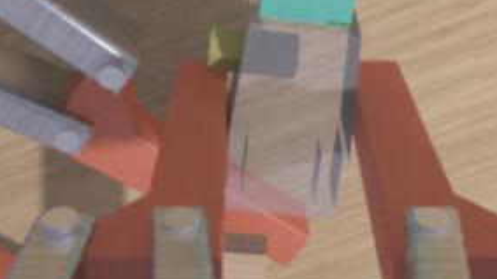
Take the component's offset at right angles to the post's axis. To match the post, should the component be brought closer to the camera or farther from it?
Closer

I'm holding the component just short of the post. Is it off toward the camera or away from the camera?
It's off away from the camera.

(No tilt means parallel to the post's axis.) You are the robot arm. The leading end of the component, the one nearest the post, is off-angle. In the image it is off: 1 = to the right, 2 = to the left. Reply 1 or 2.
2

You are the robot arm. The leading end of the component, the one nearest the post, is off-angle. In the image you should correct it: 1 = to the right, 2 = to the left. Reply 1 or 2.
1

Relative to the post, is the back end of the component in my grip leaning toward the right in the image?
Yes

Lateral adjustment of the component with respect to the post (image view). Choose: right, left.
Left

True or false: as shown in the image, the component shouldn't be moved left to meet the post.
False

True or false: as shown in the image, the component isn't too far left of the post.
True
